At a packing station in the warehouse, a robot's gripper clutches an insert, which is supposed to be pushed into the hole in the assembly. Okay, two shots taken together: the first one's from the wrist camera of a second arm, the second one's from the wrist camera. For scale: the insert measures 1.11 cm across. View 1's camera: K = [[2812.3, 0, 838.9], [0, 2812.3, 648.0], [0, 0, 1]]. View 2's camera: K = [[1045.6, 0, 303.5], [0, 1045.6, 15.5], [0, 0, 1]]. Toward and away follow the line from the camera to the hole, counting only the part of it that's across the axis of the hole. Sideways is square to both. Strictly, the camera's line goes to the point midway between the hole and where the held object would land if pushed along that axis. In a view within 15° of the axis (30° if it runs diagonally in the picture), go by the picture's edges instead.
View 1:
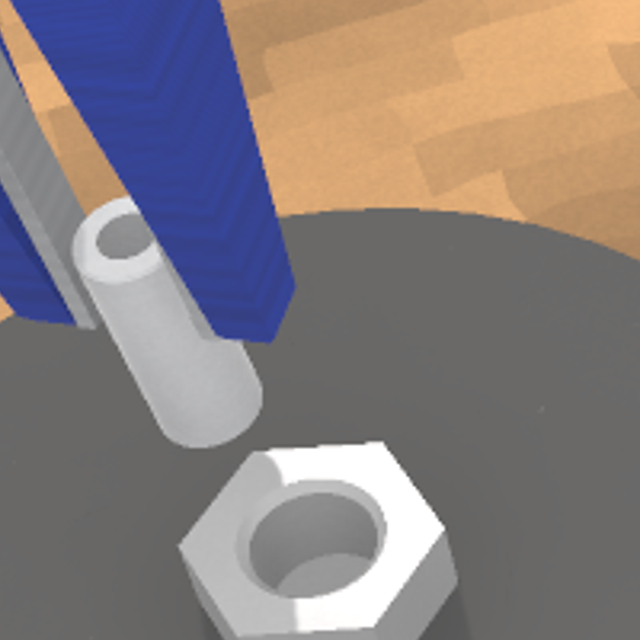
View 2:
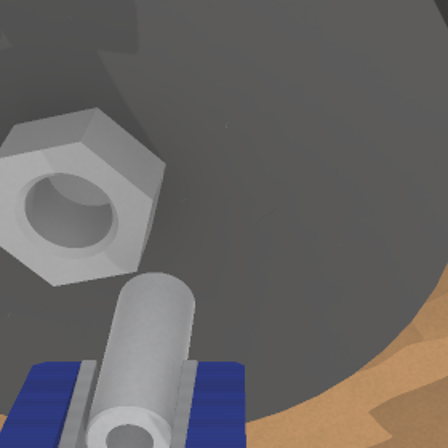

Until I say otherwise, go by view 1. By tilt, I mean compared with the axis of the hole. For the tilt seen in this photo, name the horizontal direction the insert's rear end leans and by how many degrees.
Left, 5°
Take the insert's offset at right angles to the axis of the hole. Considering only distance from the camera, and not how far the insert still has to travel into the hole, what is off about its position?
It is too far from the camera
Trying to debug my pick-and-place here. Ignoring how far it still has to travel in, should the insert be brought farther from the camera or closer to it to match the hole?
Closer
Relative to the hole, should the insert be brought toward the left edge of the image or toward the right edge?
It should be brought toward the right edge.
